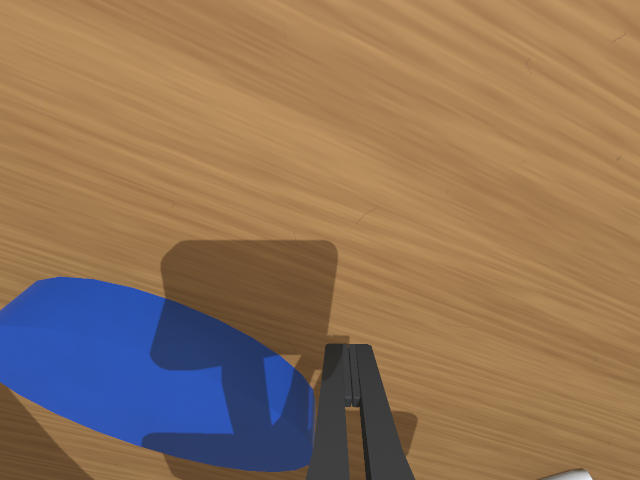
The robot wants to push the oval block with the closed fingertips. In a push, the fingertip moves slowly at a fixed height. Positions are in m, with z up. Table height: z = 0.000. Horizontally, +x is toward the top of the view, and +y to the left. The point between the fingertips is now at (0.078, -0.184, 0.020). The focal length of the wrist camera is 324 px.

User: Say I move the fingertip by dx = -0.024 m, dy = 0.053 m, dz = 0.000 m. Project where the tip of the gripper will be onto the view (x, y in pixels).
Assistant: (207, 390)

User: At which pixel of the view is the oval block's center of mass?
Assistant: (176, 383)

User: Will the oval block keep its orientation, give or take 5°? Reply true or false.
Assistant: true

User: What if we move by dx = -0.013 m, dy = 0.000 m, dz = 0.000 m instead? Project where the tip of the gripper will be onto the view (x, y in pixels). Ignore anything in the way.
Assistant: (346, 372)
